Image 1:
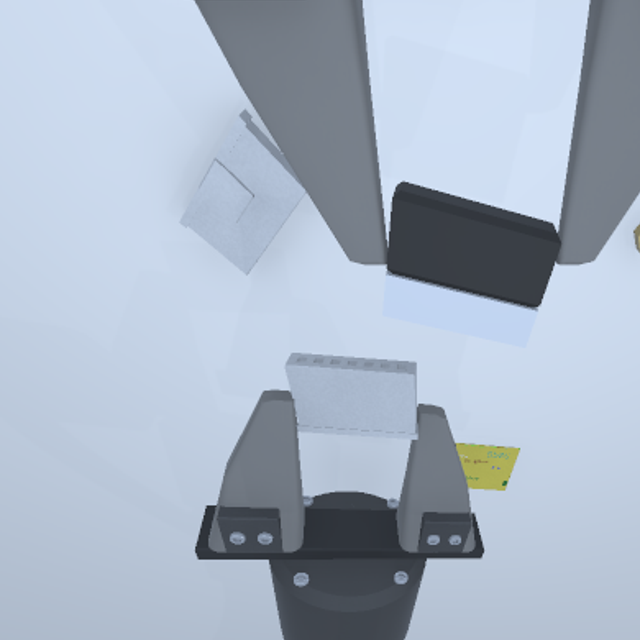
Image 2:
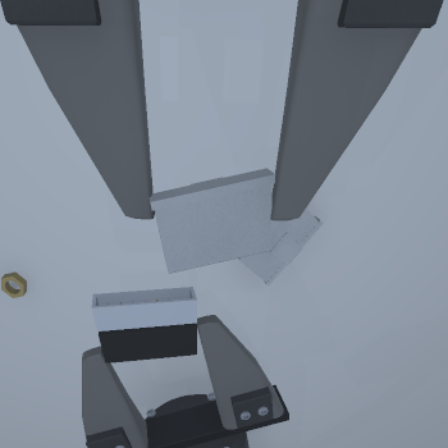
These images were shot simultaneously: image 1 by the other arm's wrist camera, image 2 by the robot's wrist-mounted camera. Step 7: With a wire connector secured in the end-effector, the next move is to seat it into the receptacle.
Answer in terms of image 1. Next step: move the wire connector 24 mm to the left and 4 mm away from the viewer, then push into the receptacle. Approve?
No. That move goes the wrong way. Swing the wire connector's back end 8.4° to the left, pivoting on its leading end. Move the wire connector 24 mm to the right and 4 mm away from the viewer. Then slide it straight in.
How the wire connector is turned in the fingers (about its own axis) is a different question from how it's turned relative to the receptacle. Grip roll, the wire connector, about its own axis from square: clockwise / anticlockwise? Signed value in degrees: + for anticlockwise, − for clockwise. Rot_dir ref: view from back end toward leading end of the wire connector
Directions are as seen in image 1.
+10.7
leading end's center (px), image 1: (352, 363)
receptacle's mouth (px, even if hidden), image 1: (456, 323)
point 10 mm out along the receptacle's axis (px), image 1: (448, 360)
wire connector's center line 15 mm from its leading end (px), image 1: (358, 413)
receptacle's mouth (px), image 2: (144, 296)
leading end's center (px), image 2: (217, 258)
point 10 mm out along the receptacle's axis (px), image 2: (140, 267)
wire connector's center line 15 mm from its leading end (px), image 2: (212, 204)
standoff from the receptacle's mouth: 13 mm
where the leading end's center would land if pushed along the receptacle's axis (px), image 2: (216, 298)
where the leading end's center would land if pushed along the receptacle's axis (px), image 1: (353, 309)
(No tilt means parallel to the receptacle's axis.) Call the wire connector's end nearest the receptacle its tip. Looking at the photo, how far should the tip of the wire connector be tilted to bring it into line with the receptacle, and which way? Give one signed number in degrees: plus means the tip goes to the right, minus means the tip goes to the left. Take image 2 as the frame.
-8.4°
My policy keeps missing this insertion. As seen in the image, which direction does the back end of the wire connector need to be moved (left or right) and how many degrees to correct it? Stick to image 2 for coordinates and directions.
Right, 8.4 degrees
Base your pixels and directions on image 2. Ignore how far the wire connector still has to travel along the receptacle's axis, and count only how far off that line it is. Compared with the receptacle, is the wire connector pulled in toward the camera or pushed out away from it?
Pulled in
